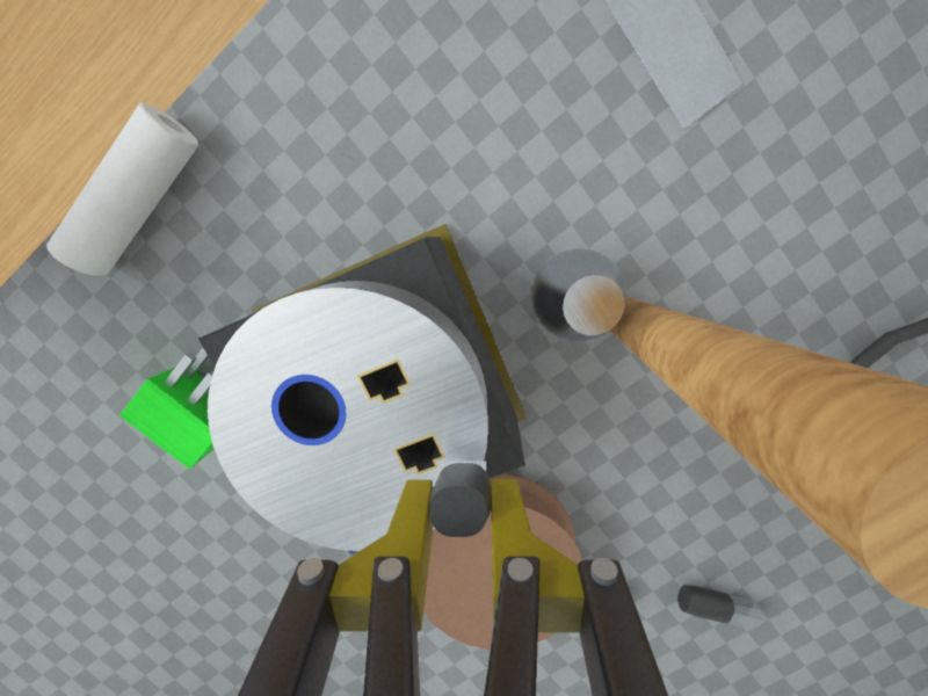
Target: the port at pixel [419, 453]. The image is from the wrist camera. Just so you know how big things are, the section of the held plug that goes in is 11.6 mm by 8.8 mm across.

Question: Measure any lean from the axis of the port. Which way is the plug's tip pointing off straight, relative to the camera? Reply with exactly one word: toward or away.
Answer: away
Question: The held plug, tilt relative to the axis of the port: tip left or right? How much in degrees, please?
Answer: right, 3°
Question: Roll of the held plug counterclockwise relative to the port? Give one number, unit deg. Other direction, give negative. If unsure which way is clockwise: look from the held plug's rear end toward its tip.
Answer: -21
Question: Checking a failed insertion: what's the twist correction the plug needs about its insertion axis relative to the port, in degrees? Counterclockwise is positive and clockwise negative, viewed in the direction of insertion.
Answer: 21°
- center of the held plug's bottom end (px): (466, 472)
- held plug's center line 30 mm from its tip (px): (460, 501)
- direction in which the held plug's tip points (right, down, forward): [0.05, 0.05, 1.00]
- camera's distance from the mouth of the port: 14.4 cm
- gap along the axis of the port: 6.6 mm
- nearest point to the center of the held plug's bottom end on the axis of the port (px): (416, 463)
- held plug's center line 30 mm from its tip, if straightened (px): (461, 538)
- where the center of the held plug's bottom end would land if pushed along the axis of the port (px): (467, 461)
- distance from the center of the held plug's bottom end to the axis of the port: 15.0 mm
